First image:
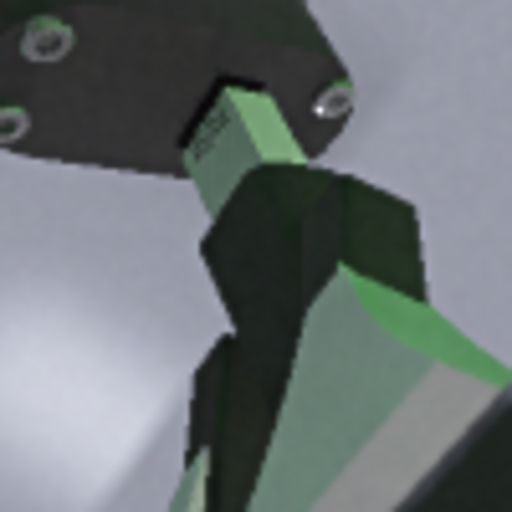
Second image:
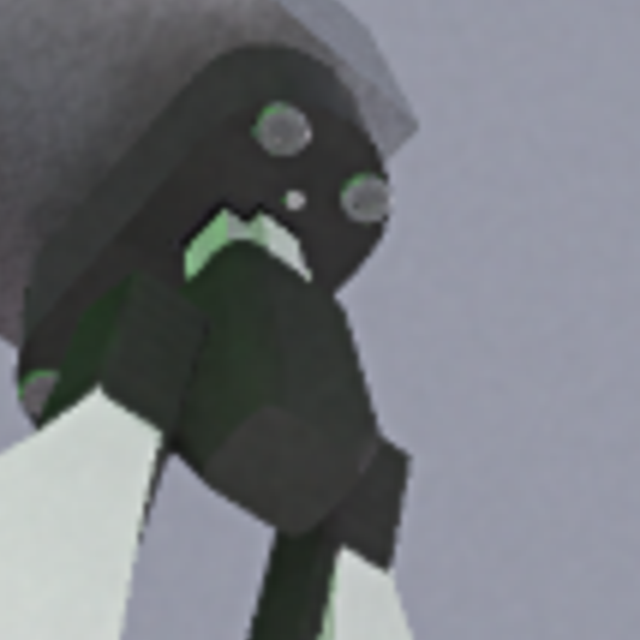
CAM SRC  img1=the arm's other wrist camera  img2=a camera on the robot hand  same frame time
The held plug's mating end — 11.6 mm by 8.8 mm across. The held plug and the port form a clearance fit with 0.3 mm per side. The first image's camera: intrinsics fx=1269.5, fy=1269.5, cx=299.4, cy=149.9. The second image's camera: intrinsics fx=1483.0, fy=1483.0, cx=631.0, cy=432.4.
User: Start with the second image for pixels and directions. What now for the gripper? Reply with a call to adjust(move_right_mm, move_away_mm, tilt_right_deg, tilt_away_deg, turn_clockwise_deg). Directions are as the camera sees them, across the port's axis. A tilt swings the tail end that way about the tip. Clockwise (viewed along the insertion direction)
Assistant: adjust(-0.1, 0.0, 1, 0, 0)
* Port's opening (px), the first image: [219, 114]
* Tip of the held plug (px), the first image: [225, 125]
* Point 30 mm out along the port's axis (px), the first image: [311, 297]
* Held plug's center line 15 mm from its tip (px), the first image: [268, 212]
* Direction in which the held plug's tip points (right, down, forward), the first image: [-0.37, -0.68, 0.64]
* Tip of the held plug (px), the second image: [246, 260]
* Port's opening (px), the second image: [244, 253]
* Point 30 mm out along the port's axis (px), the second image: [268, 376]
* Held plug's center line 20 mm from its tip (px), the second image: [260, 340]
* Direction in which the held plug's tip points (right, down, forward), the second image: [-0.28, -0.49, 0.82]
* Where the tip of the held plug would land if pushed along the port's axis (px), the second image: [245, 253]
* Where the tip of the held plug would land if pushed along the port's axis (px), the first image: [219, 115]
